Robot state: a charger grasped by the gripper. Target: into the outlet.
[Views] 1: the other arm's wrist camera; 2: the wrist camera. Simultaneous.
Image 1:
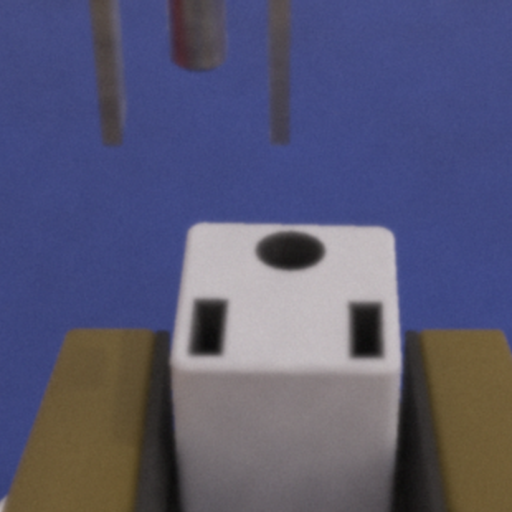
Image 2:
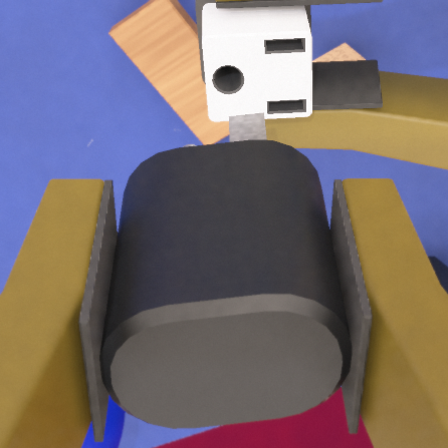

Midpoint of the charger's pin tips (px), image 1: (198, 95)
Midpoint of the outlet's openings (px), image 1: (288, 290)
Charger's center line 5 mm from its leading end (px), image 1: (195, 38)
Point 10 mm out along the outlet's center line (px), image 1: (289, 188)
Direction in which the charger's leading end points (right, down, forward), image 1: [-0.05, 0.76, 0.64]
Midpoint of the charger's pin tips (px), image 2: (222, 150)
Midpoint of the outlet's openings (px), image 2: (259, 78)
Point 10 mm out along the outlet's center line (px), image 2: (261, 102)
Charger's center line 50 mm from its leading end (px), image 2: (227, 333)
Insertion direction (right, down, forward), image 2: [-0.09, -0.59, 0.80]
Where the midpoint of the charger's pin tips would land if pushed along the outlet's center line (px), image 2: (222, 115)
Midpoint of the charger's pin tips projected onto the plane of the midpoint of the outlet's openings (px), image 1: (204, 237)

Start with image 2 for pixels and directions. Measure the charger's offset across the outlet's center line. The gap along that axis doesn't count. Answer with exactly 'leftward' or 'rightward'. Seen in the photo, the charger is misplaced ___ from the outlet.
leftward

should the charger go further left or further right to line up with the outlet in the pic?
further right

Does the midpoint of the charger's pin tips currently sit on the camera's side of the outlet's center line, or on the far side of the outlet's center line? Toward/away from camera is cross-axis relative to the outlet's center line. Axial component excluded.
Far side

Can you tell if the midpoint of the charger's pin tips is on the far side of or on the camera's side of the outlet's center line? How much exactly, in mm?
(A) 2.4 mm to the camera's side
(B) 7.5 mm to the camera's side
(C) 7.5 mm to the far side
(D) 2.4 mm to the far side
C

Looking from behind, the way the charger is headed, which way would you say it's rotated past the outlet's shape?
Counterclockwise.

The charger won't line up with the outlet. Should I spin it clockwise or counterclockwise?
Spin it 4° clockwise.
